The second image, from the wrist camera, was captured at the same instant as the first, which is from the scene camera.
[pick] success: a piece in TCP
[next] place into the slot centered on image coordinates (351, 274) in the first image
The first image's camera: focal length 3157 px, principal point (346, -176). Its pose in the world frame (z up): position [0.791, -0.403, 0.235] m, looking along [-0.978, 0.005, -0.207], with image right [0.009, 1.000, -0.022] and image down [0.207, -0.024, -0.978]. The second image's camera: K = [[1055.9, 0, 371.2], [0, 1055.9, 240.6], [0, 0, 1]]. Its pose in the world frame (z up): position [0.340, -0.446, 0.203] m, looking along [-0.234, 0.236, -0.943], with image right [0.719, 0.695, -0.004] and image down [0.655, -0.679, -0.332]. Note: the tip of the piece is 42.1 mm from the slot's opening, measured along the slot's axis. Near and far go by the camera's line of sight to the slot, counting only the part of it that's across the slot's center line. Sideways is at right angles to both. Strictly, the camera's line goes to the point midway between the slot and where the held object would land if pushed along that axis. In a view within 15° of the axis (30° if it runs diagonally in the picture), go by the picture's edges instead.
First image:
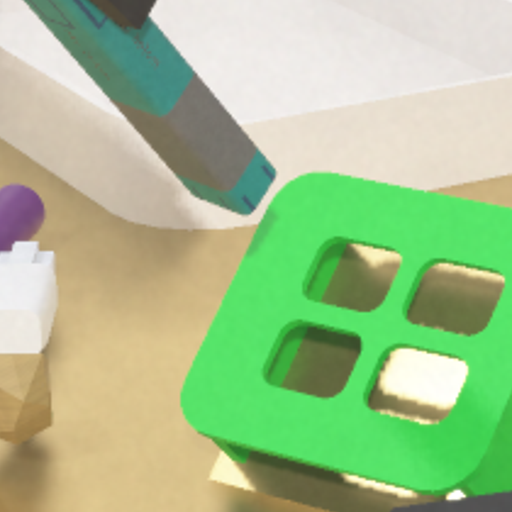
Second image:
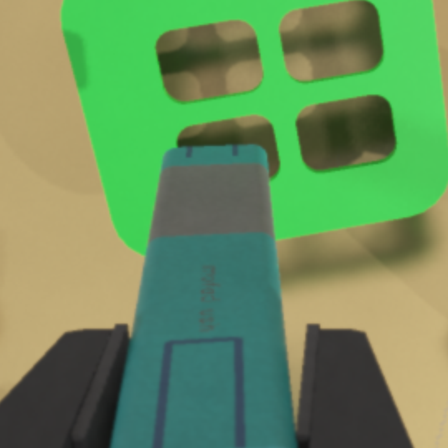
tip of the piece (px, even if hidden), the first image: (236, 184)
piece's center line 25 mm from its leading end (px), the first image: (170, 106)
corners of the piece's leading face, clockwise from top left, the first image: (221, 155), (275, 176), (251, 215), (196, 193)
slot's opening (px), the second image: (209, 62)
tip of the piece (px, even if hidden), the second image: (216, 177)
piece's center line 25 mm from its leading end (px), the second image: (214, 248)
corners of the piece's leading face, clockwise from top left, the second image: (169, 152), (259, 148), (261, 201), (173, 205)
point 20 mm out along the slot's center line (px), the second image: (207, 92)
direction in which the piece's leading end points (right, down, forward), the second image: [-0.12, -0.39, 0.91]
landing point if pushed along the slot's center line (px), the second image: (218, 97)
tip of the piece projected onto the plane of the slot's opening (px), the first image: (338, 305)
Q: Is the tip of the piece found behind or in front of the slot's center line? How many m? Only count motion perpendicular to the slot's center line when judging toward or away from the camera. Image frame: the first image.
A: 0.0035 m in front
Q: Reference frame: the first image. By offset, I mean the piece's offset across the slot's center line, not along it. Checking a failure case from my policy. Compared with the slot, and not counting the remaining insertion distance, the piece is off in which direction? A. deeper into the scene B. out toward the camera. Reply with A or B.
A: B
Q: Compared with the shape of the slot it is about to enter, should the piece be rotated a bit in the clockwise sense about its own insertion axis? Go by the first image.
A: No
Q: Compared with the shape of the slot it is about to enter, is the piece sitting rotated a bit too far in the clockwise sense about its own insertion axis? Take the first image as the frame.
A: Yes
